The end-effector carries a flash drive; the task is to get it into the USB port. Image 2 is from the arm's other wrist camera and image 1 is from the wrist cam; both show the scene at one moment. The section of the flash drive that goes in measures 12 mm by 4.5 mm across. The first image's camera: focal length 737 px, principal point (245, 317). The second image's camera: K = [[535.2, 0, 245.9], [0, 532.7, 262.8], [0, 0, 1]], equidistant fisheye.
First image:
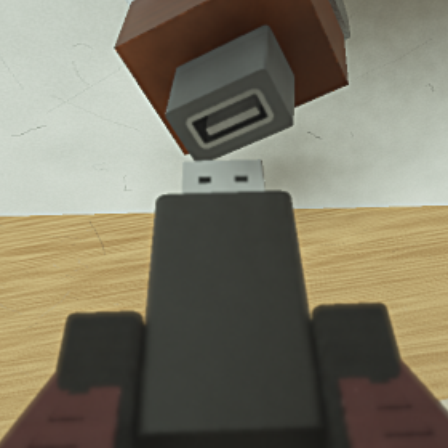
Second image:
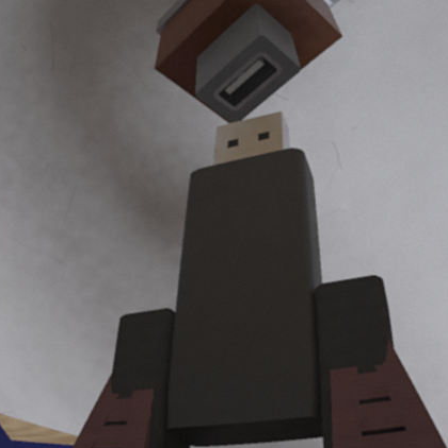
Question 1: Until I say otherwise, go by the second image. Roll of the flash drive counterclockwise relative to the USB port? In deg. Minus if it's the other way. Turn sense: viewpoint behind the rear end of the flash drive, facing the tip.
-26.9

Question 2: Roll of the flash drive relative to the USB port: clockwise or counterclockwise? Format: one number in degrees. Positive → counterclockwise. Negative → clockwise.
-26.9

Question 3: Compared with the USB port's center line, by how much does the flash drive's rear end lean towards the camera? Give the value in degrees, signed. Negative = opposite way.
-4.7

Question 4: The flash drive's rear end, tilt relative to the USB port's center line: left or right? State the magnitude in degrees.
4.2 degrees left

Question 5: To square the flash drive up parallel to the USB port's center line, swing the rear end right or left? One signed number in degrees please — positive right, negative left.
4.2
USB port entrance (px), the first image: (229, 119)
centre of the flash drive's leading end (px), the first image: (222, 172)
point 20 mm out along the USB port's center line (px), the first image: (221, 190)
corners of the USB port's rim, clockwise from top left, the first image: (190, 122), (255, 92), (268, 116), (204, 144)
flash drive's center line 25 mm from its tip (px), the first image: (226, 275)
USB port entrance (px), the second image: (247, 82)
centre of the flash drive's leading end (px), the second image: (252, 127)
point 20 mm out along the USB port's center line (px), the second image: (253, 141)
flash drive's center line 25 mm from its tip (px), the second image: (251, 240)
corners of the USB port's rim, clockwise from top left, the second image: (217, 94), (261, 55), (278, 69), (234, 107)
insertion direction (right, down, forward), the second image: [-0.05, -0.77, 0.64]
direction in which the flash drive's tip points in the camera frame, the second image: [0.02, -0.82, 0.57]
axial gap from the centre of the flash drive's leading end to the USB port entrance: 15.5 mm
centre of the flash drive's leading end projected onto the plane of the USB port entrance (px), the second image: (248, 82)
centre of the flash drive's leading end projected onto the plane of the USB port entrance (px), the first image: (229, 118)
